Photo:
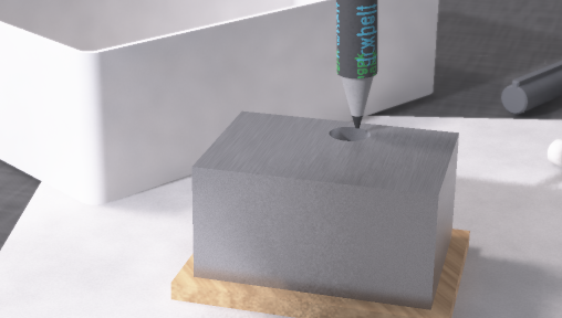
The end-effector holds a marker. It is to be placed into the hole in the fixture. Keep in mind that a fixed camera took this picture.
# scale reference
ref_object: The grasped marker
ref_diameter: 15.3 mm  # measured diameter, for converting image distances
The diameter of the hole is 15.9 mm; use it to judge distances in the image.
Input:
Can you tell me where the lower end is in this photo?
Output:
(357, 128)
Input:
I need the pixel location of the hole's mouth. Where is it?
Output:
(349, 133)
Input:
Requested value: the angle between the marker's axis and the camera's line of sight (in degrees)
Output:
70.6°
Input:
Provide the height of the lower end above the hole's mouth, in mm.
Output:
2 mm
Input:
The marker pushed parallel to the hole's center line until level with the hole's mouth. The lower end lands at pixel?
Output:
(357, 133)
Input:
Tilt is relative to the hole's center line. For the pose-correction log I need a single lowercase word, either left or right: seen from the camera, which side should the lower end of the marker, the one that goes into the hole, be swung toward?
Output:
left
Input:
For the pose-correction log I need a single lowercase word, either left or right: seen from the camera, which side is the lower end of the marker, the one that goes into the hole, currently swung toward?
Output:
right
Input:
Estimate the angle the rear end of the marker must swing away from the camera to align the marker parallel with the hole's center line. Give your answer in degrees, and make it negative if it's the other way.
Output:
-0.9
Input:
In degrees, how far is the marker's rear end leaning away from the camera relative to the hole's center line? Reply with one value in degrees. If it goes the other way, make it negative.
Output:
0.9
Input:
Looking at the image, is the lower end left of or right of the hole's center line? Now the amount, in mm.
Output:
Right, 3 mm
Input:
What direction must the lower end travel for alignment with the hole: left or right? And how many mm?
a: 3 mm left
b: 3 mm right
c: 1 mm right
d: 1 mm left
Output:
a
